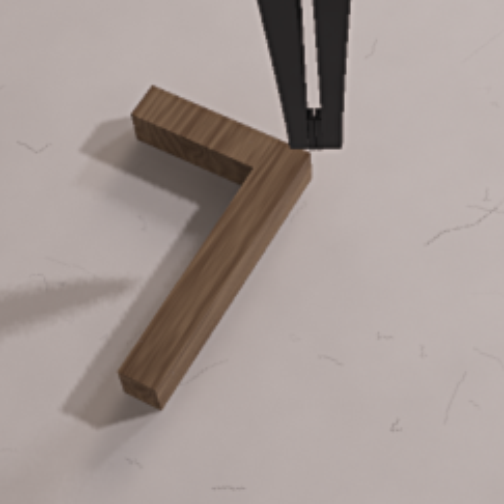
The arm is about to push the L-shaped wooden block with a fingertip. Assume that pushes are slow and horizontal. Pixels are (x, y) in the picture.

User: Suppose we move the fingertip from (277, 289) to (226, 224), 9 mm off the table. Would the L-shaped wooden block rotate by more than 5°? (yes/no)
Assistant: no
